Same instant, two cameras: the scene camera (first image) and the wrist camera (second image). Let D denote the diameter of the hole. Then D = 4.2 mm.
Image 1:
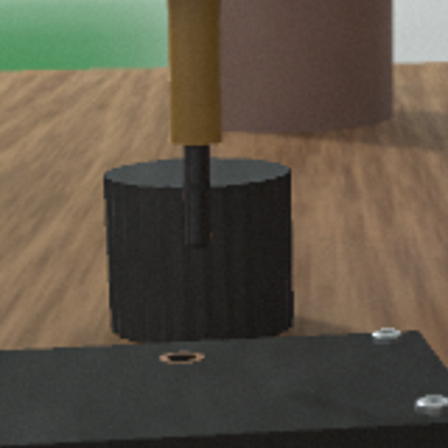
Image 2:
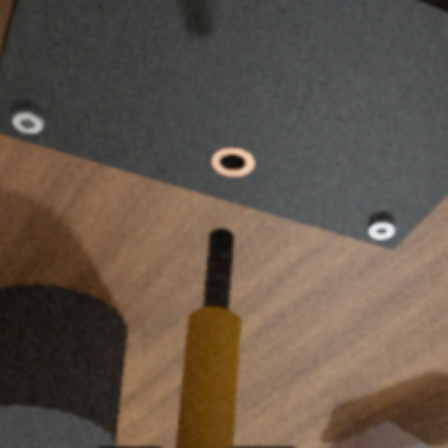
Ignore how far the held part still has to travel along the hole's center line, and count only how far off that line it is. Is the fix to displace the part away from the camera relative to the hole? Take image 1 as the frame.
Yes
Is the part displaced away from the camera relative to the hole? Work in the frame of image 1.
No
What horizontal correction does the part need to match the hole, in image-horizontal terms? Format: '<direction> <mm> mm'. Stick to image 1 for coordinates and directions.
left 2.8 mm
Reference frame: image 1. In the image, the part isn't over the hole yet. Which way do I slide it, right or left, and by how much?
Left, 2.8 mm
